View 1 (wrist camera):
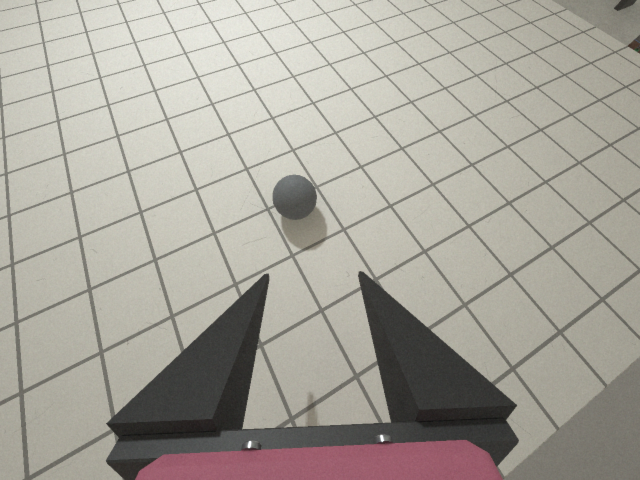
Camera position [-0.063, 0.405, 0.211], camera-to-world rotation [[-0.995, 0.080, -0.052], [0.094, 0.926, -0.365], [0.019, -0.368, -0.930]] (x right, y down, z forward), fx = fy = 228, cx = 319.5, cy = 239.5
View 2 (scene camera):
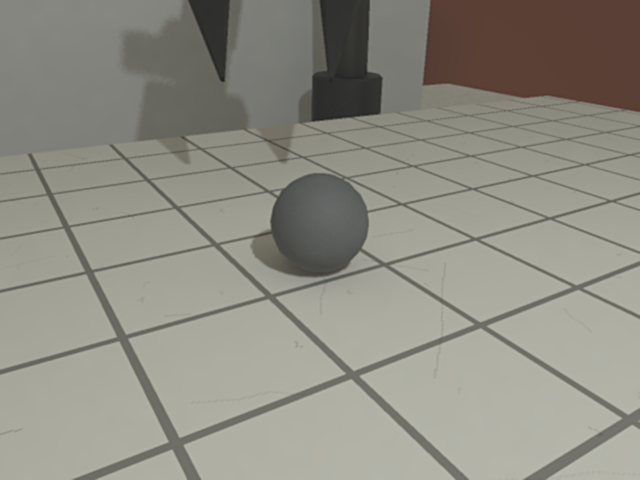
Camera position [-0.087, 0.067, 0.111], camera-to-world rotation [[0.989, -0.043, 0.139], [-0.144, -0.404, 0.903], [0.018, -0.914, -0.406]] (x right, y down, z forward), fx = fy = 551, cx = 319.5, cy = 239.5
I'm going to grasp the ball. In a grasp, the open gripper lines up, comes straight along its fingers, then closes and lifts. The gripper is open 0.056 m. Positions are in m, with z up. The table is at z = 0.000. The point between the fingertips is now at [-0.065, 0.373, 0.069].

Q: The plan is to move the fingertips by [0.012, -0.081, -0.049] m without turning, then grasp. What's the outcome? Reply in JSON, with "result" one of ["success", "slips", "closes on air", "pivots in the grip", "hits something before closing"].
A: {"result": "success"}
